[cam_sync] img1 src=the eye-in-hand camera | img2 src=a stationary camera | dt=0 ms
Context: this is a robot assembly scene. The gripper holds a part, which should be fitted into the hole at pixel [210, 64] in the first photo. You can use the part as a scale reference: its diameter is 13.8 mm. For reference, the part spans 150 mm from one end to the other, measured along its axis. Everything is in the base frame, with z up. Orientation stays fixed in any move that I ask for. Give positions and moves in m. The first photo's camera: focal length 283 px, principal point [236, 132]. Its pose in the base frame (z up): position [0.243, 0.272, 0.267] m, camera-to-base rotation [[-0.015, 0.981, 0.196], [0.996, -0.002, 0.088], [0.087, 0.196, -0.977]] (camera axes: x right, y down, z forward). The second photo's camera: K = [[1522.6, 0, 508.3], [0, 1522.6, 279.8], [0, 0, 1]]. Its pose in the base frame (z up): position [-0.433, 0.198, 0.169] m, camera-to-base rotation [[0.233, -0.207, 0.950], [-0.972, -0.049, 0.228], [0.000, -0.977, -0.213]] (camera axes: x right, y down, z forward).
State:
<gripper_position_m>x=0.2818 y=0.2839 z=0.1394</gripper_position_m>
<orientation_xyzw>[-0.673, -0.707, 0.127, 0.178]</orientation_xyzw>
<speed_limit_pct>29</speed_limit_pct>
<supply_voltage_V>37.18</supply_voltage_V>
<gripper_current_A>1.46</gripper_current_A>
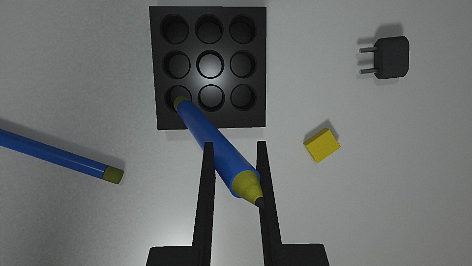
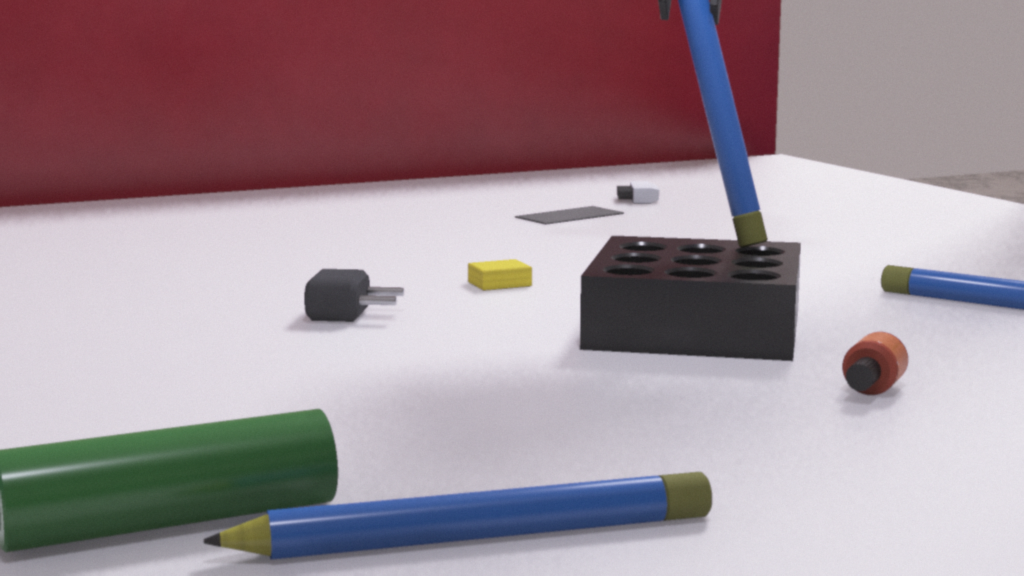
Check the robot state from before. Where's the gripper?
x=0.2818 y=0.2839 z=0.1394
